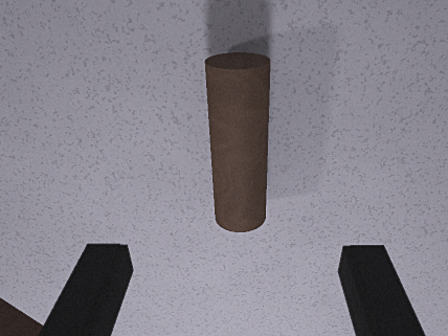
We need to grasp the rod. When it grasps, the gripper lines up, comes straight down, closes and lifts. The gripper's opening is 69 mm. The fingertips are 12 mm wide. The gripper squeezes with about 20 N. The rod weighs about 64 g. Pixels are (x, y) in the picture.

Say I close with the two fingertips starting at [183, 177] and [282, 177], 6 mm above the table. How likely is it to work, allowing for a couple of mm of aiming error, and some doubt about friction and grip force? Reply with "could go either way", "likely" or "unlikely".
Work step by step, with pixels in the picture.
Way in: clear.
The fingers overlap it by 29 mm from their tips.
Width at the pads: 35 mm
Once gripped, the pads press on it head-on.
Weight: about 64 g
Center of mass: [239, 148], 29 mm horizontally from the middle of where it's gripped
The pads can hold that.
Answer: likely
